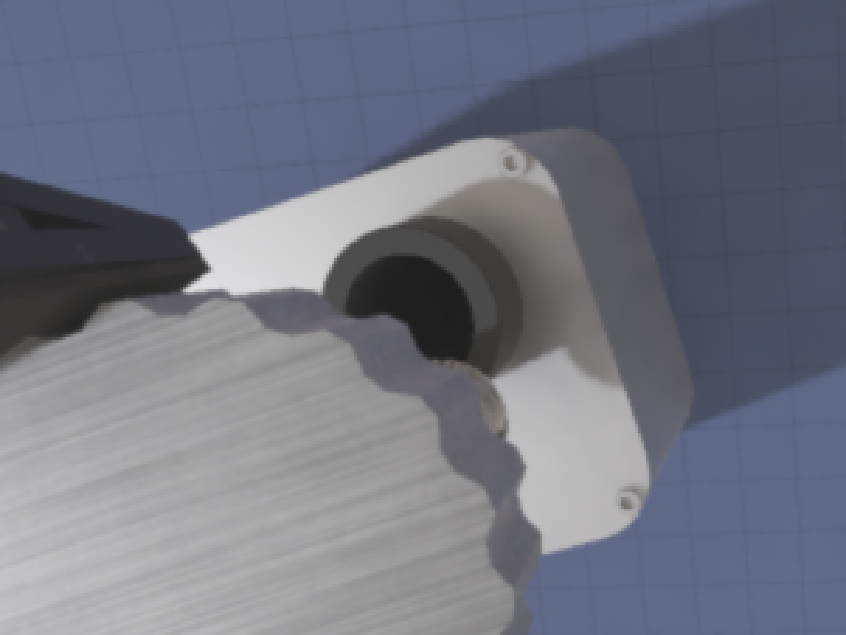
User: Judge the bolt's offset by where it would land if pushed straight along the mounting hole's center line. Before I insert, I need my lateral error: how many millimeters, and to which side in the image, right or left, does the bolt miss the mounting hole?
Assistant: 7.8 mm, right

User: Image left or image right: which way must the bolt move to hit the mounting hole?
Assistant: Image left

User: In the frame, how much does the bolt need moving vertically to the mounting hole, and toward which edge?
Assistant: 14.0 mm, toward the top edge

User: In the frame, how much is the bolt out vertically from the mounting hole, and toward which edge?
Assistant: 14.0 mm, toward the bottom edge

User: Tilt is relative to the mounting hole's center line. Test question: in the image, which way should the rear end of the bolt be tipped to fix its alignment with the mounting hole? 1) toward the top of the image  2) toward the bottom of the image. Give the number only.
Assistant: 2

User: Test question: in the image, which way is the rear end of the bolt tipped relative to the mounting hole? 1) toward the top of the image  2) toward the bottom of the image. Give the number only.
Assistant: 1

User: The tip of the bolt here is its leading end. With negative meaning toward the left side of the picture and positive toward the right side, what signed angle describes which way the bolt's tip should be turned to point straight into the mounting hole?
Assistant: +7.0°

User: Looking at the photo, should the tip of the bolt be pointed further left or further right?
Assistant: It should be pointed further right.
